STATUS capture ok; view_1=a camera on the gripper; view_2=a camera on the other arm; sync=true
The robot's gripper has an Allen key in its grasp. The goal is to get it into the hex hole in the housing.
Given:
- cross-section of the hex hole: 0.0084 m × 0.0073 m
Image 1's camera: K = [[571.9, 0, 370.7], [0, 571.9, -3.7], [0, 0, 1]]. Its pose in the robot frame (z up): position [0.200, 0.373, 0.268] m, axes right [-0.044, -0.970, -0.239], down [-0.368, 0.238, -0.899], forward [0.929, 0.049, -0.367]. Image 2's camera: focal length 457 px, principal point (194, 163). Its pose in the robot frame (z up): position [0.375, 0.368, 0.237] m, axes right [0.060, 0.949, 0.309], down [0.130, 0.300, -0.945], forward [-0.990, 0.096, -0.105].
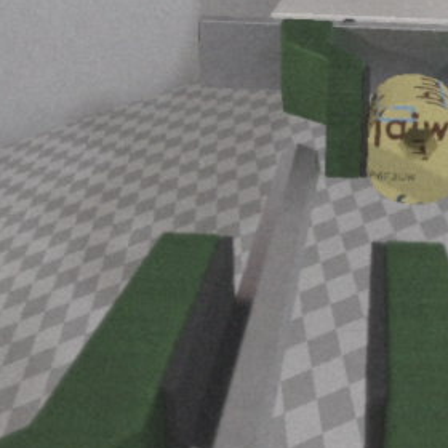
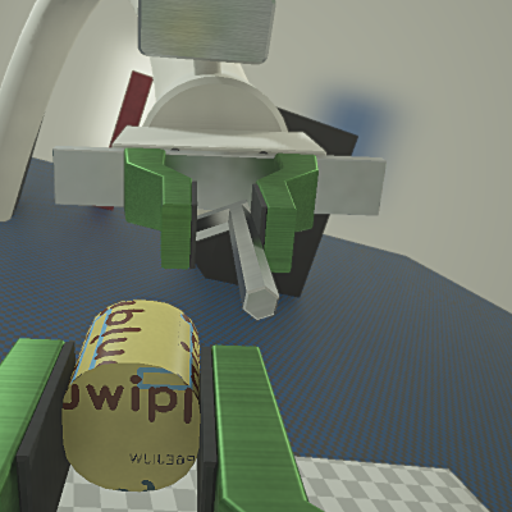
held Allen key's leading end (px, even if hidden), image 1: (300, 159)
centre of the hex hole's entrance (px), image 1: (418, 144)
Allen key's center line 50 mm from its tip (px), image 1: (232, 431)
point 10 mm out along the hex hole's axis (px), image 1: (422, 170)
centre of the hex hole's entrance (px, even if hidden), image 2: (141, 345)
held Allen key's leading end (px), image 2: (261, 304)
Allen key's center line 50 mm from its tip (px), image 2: (240, 221)
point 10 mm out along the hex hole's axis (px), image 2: (147, 313)
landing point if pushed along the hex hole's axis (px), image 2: (270, 339)
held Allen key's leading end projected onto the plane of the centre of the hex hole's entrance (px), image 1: (308, 131)
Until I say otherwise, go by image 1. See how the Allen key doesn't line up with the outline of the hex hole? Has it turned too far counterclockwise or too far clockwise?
clockwise
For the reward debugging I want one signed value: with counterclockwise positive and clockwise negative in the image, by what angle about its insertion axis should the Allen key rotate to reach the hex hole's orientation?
22°
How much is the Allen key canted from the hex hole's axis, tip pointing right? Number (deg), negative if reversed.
1
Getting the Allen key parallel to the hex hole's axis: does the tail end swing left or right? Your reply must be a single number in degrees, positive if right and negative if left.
1
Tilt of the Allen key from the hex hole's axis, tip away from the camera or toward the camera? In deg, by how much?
toward, 3°
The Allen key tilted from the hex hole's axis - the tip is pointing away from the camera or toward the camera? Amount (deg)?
toward, 3°
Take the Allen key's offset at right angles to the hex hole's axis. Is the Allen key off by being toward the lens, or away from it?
Toward the lens, 1.9 mm.
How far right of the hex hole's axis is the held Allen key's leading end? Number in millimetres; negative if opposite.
-22.8
